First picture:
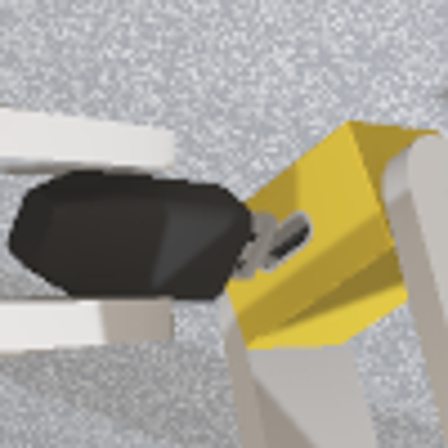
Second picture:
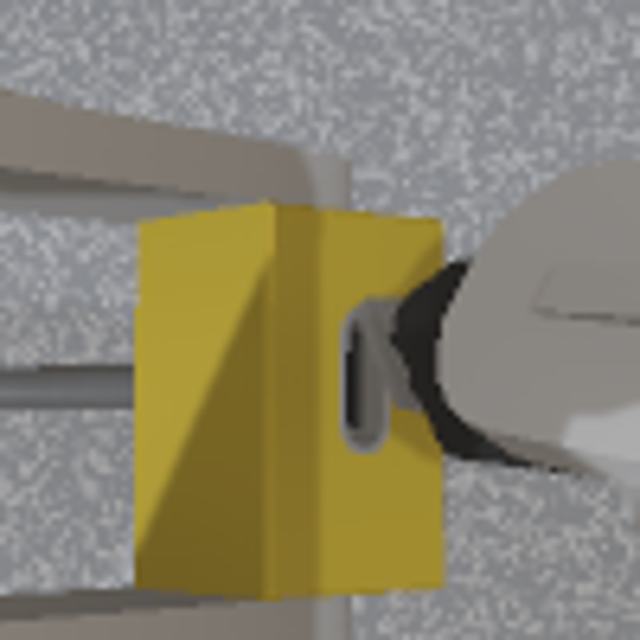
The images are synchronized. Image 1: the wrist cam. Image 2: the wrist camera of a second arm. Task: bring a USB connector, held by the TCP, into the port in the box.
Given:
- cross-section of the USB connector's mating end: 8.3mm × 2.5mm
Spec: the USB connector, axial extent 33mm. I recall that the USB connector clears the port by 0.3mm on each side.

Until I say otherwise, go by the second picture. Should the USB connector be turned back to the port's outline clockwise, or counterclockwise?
clockwise
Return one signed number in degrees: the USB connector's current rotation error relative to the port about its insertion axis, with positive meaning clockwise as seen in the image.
-32.2
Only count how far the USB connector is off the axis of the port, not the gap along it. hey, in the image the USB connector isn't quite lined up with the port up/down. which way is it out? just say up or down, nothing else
up
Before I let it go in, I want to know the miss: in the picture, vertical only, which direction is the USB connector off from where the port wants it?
Up
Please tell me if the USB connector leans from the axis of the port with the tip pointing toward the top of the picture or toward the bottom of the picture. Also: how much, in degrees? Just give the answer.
up, 4.8°
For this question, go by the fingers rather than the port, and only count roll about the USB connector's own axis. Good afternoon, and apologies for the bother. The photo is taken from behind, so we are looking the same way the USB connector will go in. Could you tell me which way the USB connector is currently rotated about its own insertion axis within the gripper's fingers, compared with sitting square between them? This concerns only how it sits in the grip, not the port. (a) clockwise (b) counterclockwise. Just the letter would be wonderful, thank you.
a
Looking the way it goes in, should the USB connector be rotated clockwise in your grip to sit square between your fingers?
No
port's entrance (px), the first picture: [283, 241]
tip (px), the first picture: [260, 247]
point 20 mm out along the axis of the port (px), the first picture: [143, 238]
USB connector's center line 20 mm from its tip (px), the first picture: [127, 236]
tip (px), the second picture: [386, 353]
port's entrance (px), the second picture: [364, 379]
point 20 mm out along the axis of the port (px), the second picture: [575, 372]
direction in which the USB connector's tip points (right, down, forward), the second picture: [-0.79, -0.08, 0.61]
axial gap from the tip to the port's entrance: 2.1 mm
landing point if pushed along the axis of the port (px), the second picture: [366, 354]
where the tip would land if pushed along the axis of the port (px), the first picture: [273, 247]
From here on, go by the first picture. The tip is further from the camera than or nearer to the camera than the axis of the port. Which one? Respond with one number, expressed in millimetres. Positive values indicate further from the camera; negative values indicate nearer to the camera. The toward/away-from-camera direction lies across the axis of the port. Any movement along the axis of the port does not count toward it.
1.6
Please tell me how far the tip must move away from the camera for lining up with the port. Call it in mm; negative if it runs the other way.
-1.6
